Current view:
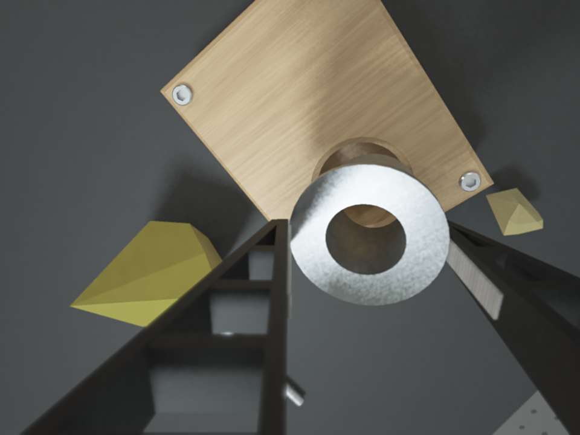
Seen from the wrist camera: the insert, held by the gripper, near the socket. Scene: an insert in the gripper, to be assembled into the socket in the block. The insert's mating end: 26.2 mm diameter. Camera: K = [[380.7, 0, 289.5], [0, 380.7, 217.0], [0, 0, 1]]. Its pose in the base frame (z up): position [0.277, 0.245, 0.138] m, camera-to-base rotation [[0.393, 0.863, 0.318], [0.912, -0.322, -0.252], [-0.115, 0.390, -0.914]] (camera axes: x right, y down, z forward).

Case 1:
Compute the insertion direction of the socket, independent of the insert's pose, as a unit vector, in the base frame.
[0.00, 0.00, -1.00]
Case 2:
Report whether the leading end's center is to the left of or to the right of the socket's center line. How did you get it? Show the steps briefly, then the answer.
Leading end at x=372, y=198, socket at x=361, y=188
Gap along the axis ≈ 9.3 mm
Pushed straight in, it lands at x=369, y=188
Its miss has a component of 7.9 px right
Scale that way ≈ 3.34 px/mm
Offset = 7.9 / 3.34 = 2.4 mm
Answer: right
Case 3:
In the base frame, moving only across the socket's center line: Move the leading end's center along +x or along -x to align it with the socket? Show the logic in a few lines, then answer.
Move right ≈ -2.4 mm, along [0.14, 0.99, 0.00]
Move to the far side ≈ -0.6 mm, along [0.99, -0.14, 0.00]
x: -2.4 × 0.14 + -0.6 × 0.99 = -0.9 mm
Answer: -x
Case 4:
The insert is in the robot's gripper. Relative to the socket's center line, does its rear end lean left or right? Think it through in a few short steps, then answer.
Leading end at x=372, y=198
20 mm back along its center line: x=366, y=229
If it were straight, that would be at x=379, y=228
The difference has a component of 12.8 px left
At about 4.32 px/mm, that's 12.8 / 4.32 = 3.0 mm
Its rear end leans asin(3.0 / 20) = 9° that way, so its leading end points right
Answer: left
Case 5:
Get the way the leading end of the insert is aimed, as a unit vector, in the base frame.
[0.02, 0.15, -0.99]
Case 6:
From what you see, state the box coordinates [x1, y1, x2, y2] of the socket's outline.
[317, 143, 407, 228]
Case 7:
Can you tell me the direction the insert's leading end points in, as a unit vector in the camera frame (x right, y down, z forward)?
[0.26, -0.41, 0.87]
